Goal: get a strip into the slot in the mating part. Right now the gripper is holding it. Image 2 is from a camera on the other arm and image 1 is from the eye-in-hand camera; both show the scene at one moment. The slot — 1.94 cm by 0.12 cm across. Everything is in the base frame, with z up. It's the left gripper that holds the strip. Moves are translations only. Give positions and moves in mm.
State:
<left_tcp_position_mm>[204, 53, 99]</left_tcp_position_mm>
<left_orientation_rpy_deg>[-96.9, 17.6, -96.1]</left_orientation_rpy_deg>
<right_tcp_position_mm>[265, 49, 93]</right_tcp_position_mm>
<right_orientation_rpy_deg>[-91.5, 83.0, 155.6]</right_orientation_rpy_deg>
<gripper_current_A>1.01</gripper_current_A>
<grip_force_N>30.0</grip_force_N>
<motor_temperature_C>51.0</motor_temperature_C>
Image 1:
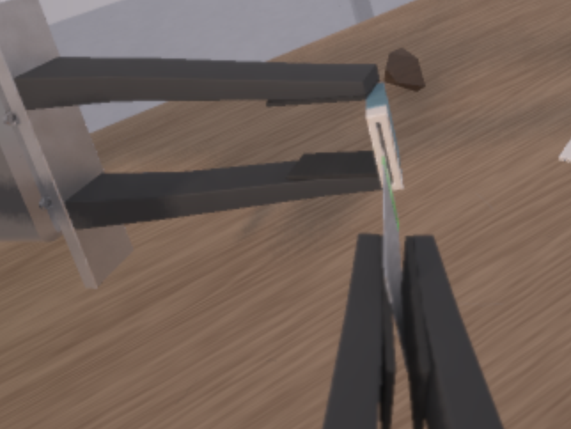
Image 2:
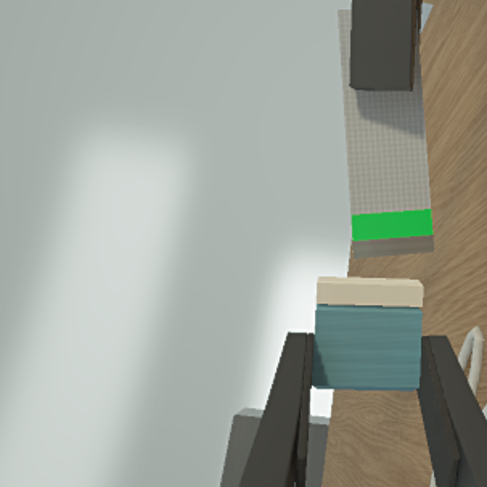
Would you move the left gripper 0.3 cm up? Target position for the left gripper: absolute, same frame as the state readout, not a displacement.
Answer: [204, 53, 102]
